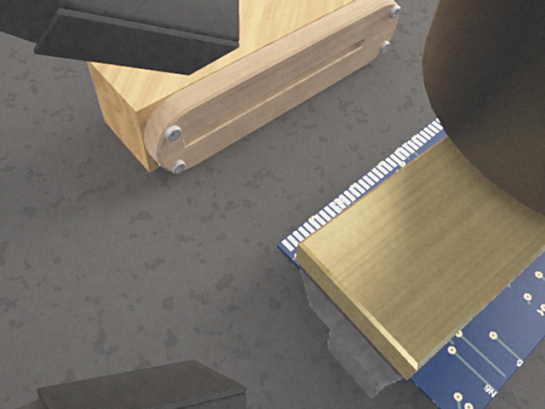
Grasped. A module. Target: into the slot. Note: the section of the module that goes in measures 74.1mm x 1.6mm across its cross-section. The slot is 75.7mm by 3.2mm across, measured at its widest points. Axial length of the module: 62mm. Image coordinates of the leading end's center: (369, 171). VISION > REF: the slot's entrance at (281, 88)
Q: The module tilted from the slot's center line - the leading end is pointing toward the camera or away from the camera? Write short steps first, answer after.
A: If it were straight, the module would be seen about 72° from end-on
It's seen about 74° from end-on
Its back end leans 74 - 72 = 2° away from the camera, so its leading end points toward the camera
Answer: toward

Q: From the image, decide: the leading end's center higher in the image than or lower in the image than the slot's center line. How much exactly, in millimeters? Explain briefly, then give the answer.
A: Leading end at (369, 171), slot at (281, 88)
Gap along the axis ≈ 40.8 mm
Pushed straight in, it lands at (279, 92)
Its miss has a component of 4.3 px down in the image
Scale that way ≈ 3.13 px/mm
Offset = 4.3 / 3.13 = 1.4 mm
Answer: lower, 1.4 mm

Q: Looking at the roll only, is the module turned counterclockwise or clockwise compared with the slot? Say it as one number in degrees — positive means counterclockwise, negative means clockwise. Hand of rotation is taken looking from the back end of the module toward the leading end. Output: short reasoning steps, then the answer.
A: Across its leading end, its midline runs from (280, 242) to (443, 112)
Matched to the slot, that would run from (281, 239) to (442, 115)
So it's rolled about 2° counterclockwise
Answer: 2

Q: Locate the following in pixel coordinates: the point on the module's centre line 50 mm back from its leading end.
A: (512, 292)

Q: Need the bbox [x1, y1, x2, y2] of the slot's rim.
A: [184, 39, 363, 146]

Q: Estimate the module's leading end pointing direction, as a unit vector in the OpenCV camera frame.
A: [-0.67, -0.65, 0.37]

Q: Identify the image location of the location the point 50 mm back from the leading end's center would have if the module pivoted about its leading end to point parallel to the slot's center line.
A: (509, 295)
